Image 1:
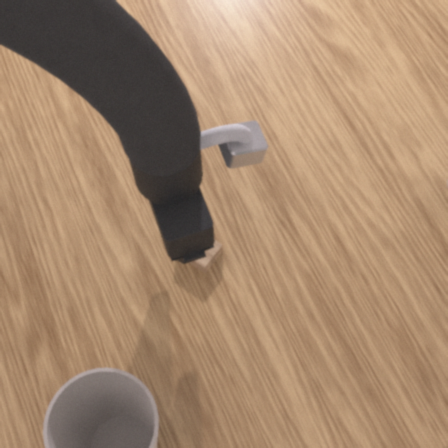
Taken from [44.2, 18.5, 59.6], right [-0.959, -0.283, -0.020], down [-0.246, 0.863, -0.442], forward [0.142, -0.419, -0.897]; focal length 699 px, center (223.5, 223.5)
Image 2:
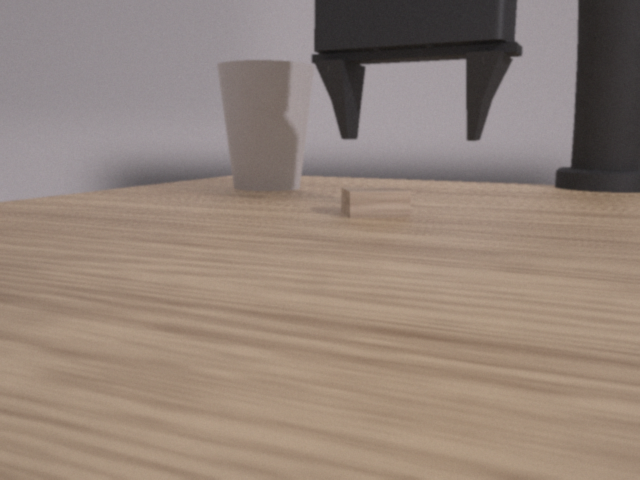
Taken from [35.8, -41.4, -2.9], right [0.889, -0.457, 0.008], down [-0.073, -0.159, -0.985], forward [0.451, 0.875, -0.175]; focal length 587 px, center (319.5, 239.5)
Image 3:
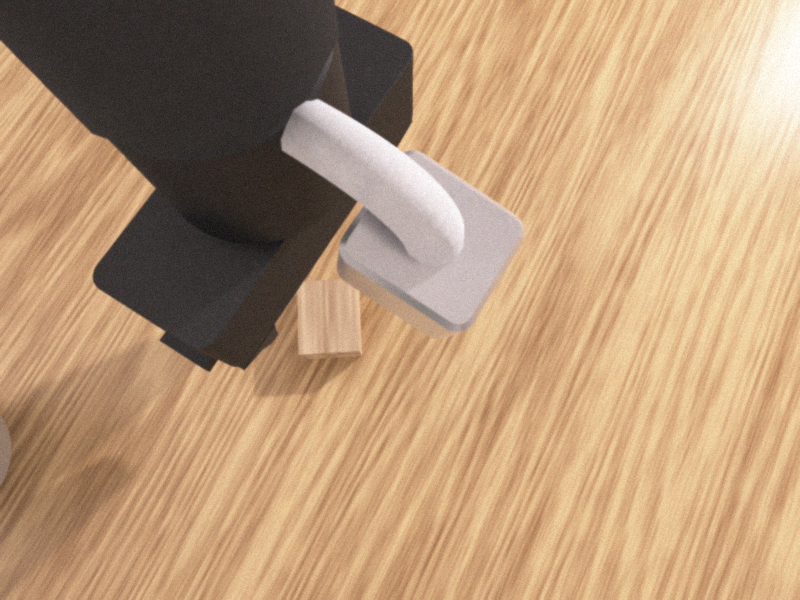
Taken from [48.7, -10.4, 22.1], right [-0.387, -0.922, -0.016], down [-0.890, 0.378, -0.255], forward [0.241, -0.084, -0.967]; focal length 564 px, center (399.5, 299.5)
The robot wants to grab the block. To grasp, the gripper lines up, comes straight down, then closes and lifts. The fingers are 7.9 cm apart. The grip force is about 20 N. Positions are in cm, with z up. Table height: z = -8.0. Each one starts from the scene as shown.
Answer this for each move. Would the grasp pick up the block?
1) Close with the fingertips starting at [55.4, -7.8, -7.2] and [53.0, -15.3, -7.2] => No
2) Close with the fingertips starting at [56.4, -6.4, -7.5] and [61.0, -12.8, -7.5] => No
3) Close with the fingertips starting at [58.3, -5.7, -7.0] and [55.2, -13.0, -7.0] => Yes
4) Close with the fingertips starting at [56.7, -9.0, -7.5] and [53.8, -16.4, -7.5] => No
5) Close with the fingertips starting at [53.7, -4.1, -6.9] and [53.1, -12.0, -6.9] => No
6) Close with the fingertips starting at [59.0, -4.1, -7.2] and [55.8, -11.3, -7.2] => Yes
